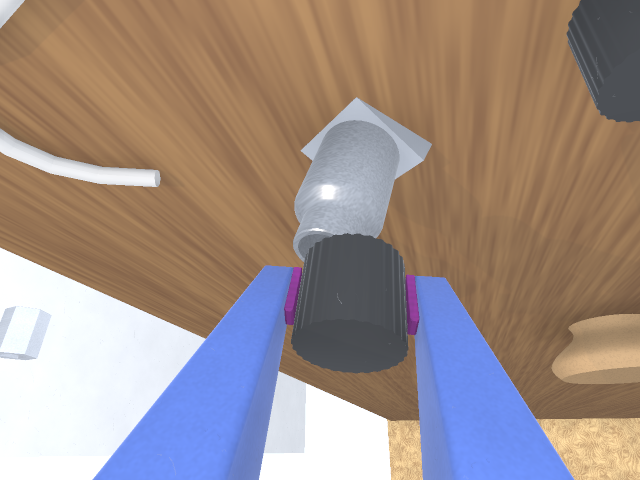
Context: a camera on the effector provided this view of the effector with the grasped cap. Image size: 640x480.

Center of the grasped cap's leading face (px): [353, 266]
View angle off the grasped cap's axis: 53°
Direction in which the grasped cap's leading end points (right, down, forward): [0.10, -0.75, 0.65]
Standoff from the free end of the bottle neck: 2.4 mm
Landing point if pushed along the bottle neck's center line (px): [355, 259]
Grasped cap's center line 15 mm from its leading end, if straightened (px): [339, 316]
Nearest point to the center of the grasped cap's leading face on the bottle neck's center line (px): [322, 260]
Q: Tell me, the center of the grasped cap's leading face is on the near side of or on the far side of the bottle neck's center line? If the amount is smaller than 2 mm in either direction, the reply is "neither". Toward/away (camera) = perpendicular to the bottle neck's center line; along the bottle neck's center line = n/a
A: neither
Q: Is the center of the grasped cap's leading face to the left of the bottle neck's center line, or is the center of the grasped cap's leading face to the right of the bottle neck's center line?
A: Right
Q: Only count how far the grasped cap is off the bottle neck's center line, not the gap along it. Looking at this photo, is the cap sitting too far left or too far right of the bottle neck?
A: It's sitting too far right.
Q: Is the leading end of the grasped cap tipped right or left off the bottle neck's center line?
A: Left
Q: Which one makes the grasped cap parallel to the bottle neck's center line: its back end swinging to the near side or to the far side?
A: Far side
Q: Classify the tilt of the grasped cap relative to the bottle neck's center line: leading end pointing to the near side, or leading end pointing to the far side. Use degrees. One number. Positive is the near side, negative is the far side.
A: -3
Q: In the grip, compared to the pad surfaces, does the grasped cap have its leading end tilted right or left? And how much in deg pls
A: 0°
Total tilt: 10°
